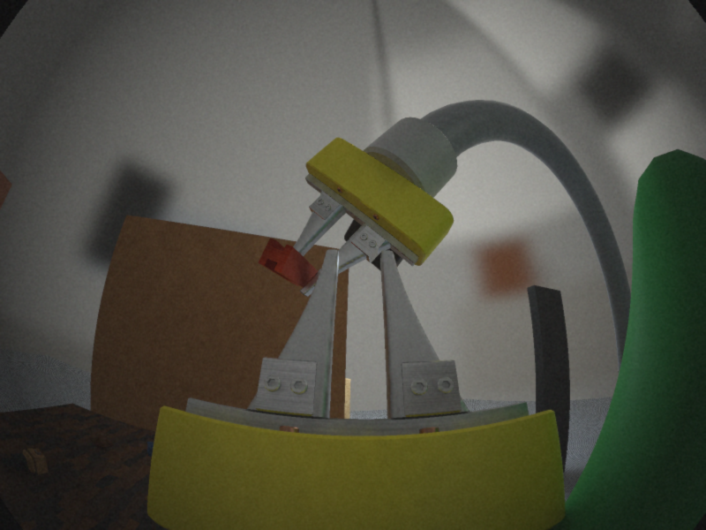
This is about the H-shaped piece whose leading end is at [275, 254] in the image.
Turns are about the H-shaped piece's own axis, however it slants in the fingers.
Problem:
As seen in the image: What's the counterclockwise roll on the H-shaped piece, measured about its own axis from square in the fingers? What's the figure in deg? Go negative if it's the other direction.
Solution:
20
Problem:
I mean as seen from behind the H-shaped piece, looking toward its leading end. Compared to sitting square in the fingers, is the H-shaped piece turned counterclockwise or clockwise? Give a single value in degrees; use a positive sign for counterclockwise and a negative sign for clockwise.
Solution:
-20
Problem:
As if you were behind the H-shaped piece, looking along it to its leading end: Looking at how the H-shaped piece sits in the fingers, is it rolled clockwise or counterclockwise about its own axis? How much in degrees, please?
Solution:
20° clockwise
